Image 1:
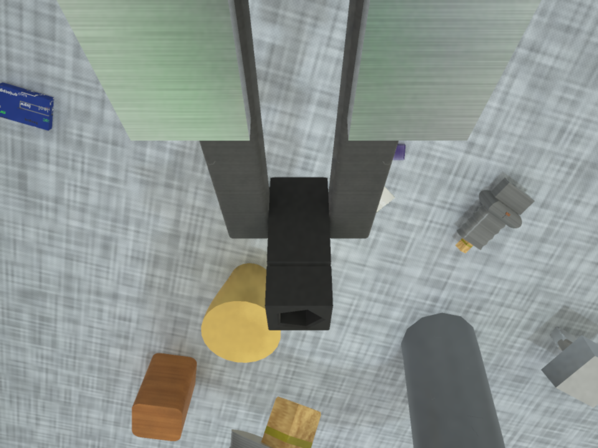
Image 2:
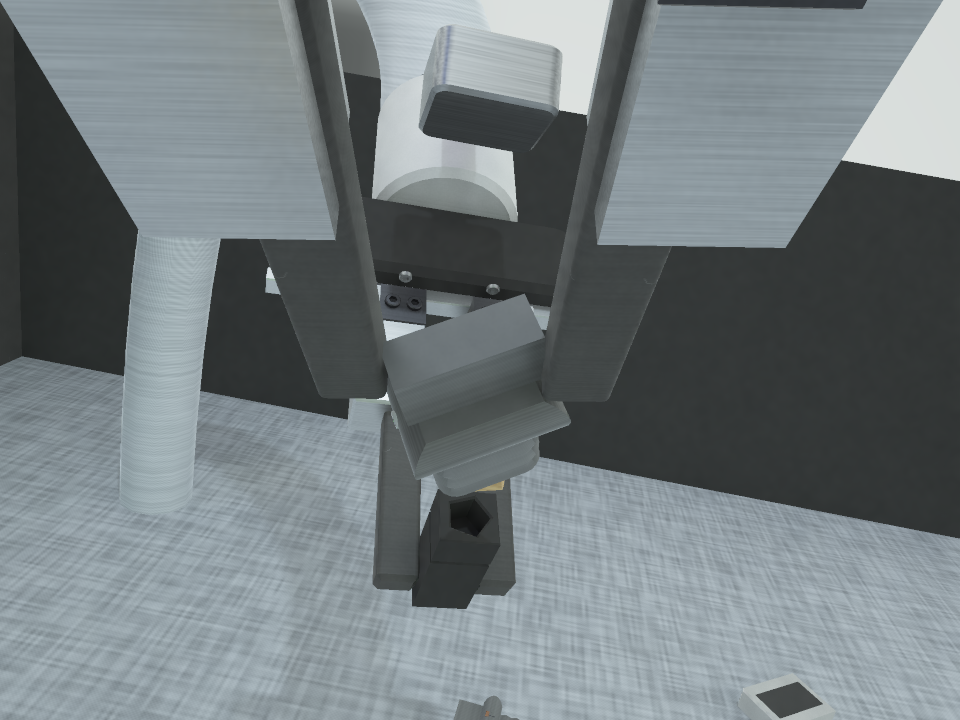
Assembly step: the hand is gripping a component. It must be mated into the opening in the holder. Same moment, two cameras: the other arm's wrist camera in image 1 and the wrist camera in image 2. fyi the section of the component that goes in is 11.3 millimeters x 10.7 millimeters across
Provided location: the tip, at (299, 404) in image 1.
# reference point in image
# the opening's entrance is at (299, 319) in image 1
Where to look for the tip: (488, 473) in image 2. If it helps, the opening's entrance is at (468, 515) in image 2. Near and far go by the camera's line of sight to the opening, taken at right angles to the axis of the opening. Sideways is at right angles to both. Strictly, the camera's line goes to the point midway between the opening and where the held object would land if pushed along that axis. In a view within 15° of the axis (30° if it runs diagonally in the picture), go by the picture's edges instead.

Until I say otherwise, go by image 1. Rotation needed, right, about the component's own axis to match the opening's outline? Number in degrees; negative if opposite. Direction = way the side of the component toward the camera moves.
+17

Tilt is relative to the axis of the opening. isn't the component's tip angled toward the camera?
yes

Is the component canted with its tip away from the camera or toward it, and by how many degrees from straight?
Tip toward the camera, 13°

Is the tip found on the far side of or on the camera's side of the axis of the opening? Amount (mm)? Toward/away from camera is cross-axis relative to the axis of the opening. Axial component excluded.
0.0 mm

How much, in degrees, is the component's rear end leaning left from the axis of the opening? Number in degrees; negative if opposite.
+19
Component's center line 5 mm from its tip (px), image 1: (292, 425)
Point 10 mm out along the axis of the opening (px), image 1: (299, 357)
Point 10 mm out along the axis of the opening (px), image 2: (477, 496)
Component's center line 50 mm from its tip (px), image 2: (470, 386)
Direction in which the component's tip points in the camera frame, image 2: [0.08, 0.48, 0.87]
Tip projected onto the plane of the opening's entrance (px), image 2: (469, 516)
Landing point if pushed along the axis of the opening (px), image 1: (299, 319)
